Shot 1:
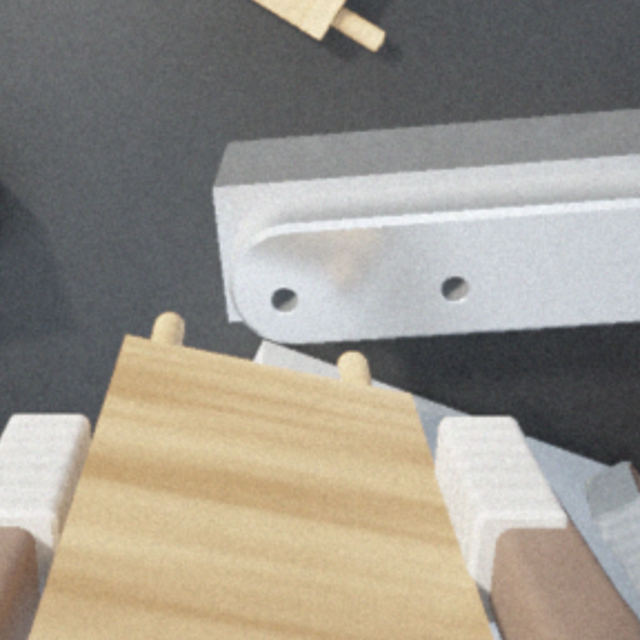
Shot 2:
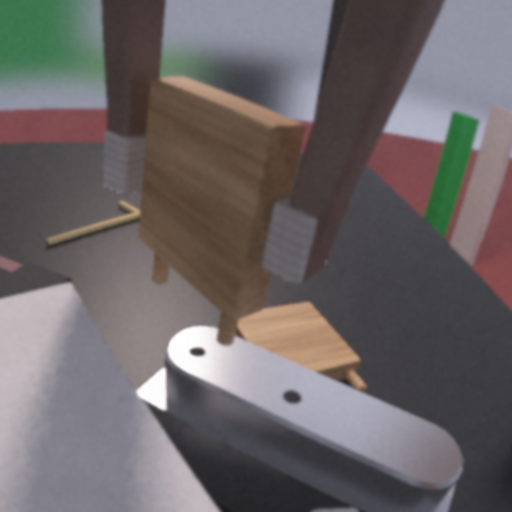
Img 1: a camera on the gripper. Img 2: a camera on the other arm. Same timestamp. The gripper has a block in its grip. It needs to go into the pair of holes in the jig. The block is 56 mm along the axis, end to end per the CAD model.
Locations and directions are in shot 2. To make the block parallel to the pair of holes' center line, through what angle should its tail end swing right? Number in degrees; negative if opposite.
-3
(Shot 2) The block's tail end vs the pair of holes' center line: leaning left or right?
Right
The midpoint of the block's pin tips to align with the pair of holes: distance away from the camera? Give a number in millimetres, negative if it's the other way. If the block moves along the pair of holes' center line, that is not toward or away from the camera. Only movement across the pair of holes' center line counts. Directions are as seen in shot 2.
-8.5
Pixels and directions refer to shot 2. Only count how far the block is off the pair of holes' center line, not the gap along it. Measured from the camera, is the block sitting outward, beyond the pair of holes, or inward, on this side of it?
Outward
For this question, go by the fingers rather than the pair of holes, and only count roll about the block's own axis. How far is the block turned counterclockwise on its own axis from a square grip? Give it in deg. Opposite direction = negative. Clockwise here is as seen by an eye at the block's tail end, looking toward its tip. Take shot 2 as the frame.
-13
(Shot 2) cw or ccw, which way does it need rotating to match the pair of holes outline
ccw
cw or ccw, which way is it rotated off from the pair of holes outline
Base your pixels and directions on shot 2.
cw
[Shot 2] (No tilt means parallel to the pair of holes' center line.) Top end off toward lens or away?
toward
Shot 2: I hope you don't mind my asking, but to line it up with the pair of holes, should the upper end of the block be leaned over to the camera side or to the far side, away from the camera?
Far side
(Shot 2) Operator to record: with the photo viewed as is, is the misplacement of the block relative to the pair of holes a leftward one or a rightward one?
Leftward
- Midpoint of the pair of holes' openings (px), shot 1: (369, 295)
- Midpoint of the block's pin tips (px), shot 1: (262, 343)
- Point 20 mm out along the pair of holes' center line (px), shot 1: (382, 364)
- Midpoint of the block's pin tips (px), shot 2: (190, 309)
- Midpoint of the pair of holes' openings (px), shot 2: (243, 373)
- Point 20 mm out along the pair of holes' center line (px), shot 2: (253, 312)
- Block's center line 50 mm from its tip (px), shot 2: (216, 123)
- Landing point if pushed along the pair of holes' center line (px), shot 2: (187, 346)
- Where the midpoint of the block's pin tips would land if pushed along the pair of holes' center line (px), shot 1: (265, 302)
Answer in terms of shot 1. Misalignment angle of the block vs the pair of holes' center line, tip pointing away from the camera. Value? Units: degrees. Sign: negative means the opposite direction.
0
